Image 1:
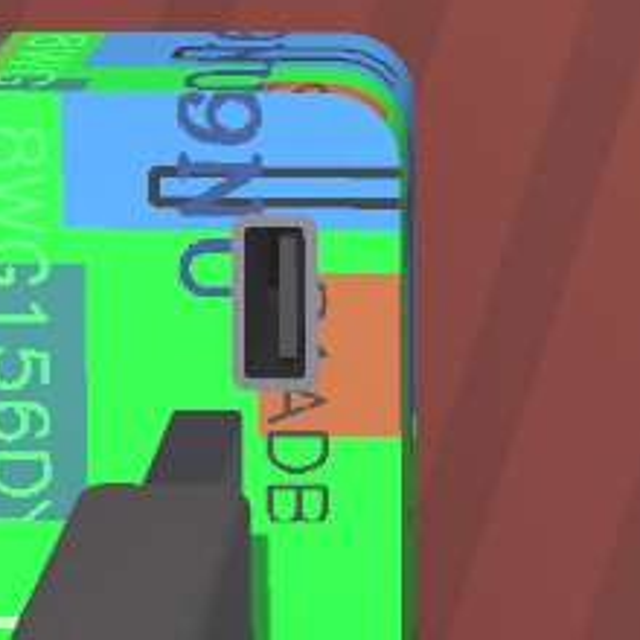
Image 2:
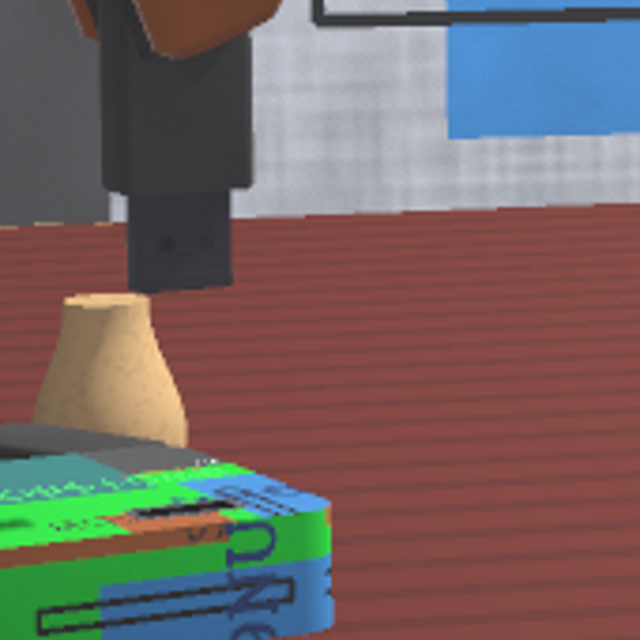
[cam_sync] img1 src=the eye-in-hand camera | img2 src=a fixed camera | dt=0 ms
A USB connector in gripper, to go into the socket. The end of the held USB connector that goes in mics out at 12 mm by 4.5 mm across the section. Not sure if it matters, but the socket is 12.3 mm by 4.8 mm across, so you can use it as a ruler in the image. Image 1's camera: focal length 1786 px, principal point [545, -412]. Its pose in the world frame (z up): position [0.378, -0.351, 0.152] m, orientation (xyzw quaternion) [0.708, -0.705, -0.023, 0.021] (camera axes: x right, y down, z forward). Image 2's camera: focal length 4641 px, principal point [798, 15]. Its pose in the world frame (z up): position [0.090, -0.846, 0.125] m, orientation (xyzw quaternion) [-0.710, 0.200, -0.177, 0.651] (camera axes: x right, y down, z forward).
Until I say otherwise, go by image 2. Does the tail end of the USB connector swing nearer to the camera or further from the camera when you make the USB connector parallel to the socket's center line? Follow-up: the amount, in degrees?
nearer, 1°

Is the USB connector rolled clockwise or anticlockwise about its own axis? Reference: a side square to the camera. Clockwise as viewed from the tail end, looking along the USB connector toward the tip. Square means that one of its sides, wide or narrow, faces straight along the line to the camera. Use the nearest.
anticlockwise

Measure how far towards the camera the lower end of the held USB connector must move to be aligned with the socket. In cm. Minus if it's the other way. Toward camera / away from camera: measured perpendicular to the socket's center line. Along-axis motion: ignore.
0.0
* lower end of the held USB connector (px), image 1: [208, 499]
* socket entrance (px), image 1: [274, 302]
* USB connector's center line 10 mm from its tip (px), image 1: [173, 597]
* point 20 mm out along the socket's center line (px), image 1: [228, 439]
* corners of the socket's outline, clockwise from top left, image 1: [243, 226], [304, 226], [305, 378], [244, 378]
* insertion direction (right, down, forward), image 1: [0.00, -0.06, 1.00]
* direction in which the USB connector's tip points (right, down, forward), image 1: [0.01, -0.06, 1.00]
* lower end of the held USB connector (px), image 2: [180, 288]
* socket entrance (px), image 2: [185, 509]
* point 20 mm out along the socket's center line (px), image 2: [181, 346]
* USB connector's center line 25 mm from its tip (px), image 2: [176, 82]
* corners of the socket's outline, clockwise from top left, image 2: [130, 511], [223, 500], [239, 506], [146, 518]
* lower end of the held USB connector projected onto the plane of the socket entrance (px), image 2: [185, 509]
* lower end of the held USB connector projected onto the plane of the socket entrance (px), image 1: [274, 303]

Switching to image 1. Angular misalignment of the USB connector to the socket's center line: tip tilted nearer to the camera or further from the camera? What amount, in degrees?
0°
